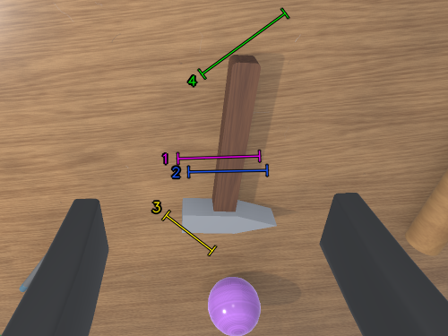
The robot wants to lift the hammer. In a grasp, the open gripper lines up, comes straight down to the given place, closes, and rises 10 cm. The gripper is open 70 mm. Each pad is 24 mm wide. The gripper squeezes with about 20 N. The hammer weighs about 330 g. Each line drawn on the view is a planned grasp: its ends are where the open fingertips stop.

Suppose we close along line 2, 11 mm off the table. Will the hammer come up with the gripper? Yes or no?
Yes
